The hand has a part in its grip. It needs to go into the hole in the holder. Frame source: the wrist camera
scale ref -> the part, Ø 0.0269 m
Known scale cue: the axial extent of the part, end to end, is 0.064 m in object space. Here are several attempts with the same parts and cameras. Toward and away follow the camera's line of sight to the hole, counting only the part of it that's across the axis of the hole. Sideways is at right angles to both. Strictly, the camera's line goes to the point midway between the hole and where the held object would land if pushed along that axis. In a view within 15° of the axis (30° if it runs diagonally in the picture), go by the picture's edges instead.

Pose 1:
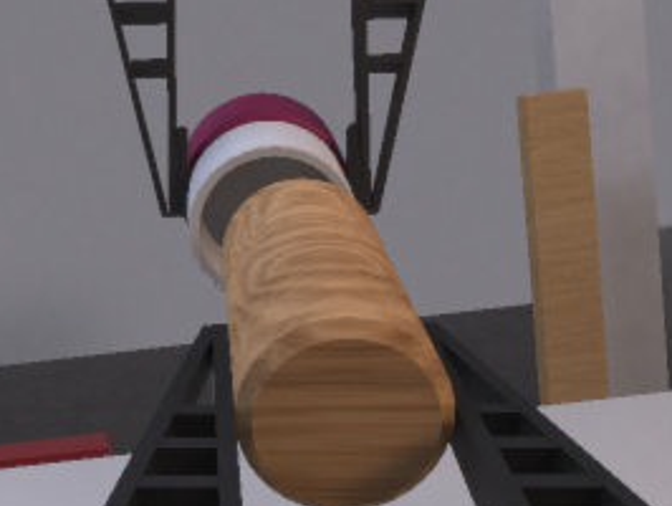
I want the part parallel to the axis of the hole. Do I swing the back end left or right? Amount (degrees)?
0°
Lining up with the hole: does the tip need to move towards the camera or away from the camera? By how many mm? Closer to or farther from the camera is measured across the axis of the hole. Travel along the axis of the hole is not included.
1.0 mm towards

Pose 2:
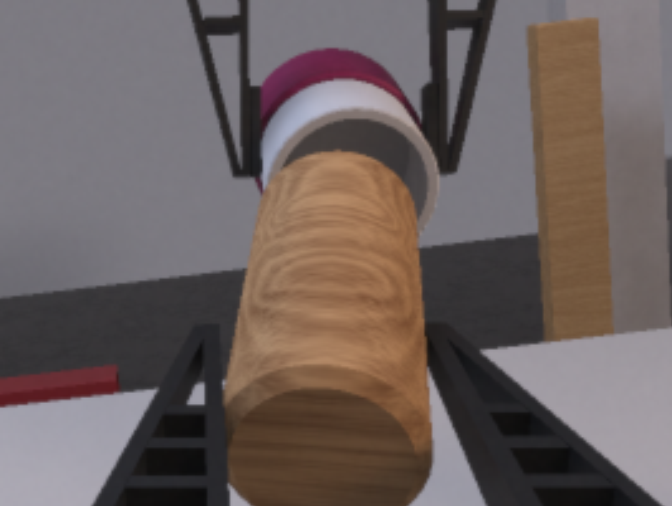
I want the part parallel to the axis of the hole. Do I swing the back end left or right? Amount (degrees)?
10° right

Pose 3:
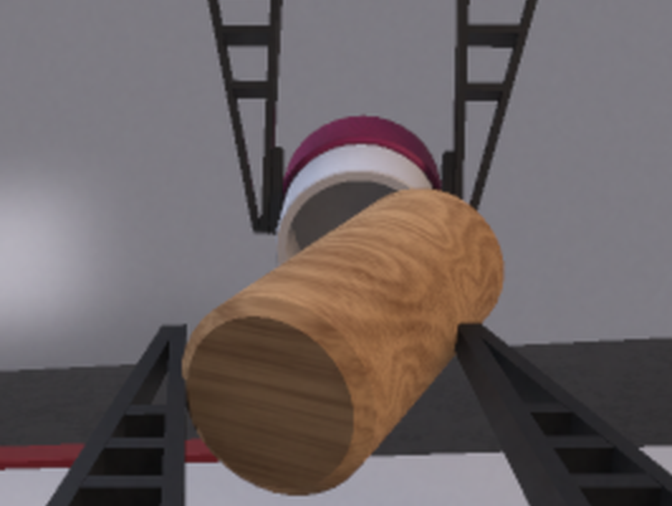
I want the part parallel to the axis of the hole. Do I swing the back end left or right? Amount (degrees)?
20° right
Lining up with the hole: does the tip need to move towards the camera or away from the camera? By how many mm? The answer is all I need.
3.7 mm away
